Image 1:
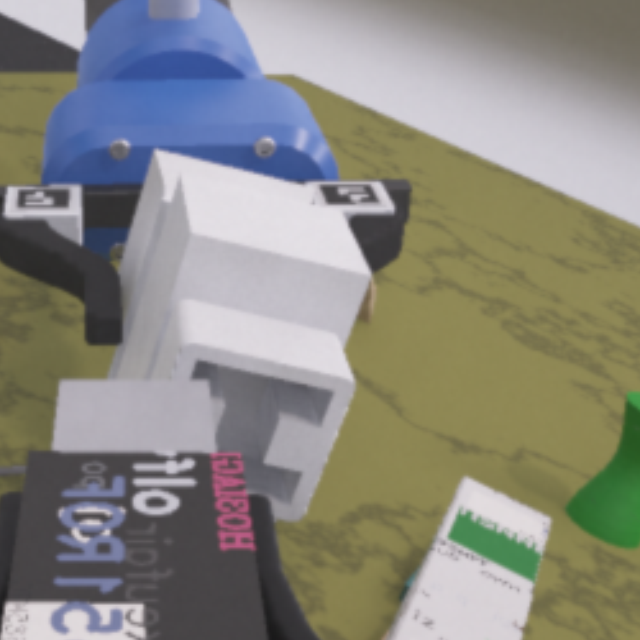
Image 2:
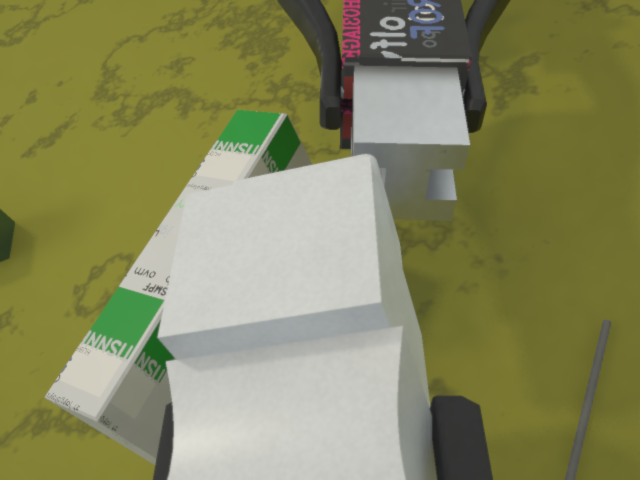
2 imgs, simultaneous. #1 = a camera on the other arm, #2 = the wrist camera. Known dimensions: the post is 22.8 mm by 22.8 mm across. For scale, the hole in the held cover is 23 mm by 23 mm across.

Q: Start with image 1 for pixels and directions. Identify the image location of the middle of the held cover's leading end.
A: [244, 434]
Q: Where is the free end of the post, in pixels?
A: [134, 444]
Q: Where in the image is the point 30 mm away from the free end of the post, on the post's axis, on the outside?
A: [134, 358]
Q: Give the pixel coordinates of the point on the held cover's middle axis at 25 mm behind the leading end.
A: [228, 360]
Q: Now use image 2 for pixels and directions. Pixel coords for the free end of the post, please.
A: [406, 184]
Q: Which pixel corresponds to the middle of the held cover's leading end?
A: [319, 217]
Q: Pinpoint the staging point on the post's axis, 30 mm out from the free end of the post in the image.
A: [414, 303]
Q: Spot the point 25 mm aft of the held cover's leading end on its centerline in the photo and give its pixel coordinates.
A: [319, 317]
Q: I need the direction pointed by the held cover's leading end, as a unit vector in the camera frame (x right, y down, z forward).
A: [0.00, -0.75, 0.66]
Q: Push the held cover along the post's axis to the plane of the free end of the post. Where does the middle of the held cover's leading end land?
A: [321, 190]
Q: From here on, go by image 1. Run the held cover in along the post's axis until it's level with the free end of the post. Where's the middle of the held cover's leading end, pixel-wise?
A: [248, 459]
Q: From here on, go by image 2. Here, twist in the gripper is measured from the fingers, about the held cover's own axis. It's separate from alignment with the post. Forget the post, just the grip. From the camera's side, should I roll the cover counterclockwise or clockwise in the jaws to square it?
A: clockwise
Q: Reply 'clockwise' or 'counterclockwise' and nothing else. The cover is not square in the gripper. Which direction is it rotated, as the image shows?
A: counterclockwise
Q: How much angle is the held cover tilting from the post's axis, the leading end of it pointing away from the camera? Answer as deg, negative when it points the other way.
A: 2
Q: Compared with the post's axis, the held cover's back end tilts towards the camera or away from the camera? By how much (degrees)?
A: 2° towards
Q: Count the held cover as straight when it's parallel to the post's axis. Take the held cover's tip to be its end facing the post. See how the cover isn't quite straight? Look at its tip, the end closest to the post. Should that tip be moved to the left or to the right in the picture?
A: Right
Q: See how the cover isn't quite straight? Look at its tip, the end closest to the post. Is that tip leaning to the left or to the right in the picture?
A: Left
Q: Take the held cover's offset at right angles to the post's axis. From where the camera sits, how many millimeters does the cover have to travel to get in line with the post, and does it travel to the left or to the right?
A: 18.0 mm, to the right
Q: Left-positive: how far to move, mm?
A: -18.0 mm
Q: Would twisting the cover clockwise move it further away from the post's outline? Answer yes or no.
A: No
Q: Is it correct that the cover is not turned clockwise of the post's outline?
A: Yes
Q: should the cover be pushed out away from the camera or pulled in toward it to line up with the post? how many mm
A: pulled in toward the camera, 1.6 mm
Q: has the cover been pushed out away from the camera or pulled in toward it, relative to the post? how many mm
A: pushed out away from the camera, 1.6 mm
